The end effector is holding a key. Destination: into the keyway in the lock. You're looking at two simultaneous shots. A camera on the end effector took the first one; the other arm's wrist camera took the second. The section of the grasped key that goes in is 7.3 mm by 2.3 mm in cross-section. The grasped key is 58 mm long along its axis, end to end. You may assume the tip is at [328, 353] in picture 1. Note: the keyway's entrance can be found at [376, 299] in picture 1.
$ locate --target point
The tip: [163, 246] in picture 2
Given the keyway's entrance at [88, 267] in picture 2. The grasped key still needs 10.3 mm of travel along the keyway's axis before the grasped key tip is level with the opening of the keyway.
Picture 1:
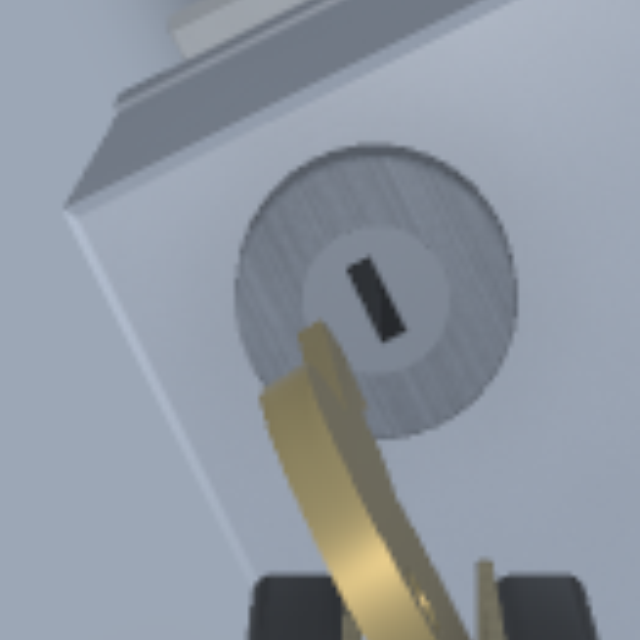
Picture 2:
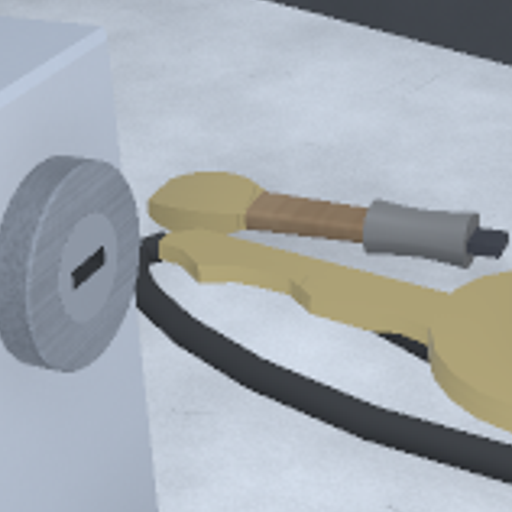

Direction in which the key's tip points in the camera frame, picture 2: [-0.89, -0.24, 0.38]
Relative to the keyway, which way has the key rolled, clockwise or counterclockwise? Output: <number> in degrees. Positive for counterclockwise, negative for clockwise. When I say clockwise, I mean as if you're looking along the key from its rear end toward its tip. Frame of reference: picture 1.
3
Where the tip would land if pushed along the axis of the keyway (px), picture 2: [87, 232]
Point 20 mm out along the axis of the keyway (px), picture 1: [379, 375]
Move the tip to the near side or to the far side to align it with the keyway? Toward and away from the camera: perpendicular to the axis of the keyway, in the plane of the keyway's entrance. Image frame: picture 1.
Near side
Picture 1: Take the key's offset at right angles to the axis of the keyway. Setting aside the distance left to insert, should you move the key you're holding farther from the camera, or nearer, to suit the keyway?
Nearer
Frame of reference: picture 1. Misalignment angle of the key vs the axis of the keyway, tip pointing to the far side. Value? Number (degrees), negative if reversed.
3
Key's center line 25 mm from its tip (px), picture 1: [354, 452]
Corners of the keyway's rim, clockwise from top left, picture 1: [345, 268], [370, 256], [407, 330], [382, 343]
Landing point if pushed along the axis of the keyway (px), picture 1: [329, 316]
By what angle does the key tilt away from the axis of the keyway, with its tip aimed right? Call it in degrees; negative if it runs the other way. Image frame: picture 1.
-5
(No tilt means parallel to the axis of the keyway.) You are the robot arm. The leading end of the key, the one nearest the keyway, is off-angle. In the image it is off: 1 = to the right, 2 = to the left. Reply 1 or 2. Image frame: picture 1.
2
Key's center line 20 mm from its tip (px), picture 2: [323, 289]
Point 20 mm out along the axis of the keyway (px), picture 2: [239, 295]
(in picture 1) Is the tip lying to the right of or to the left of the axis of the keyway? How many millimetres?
4.2 mm left
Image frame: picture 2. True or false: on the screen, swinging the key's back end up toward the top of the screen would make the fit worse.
False
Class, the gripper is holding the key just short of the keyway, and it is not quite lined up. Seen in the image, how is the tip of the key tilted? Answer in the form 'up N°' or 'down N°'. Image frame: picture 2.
up 5°
